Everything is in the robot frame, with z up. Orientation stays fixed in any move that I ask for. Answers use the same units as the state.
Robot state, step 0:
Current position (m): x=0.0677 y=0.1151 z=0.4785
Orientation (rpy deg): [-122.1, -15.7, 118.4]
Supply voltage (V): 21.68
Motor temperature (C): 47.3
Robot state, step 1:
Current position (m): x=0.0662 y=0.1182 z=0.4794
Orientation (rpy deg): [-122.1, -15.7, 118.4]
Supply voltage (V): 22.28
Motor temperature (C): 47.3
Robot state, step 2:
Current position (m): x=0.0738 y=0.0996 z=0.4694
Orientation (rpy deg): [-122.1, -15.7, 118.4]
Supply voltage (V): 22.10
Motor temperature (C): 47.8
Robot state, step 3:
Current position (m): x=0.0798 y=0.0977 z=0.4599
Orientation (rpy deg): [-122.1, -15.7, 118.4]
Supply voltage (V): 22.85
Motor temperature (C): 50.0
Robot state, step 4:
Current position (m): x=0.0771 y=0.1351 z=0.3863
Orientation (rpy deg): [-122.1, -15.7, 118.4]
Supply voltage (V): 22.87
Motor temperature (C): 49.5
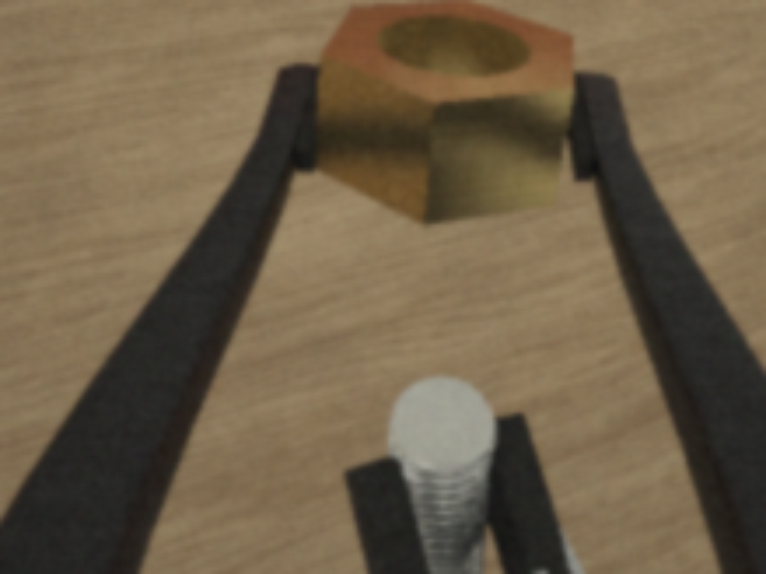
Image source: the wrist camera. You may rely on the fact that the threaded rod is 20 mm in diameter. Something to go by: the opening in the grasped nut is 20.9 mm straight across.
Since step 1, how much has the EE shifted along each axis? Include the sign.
x=0.0109 y=0.0169 z=-0.0931
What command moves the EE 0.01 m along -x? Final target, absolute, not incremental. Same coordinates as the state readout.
x=0.0671 y=0.1351 z=0.3863
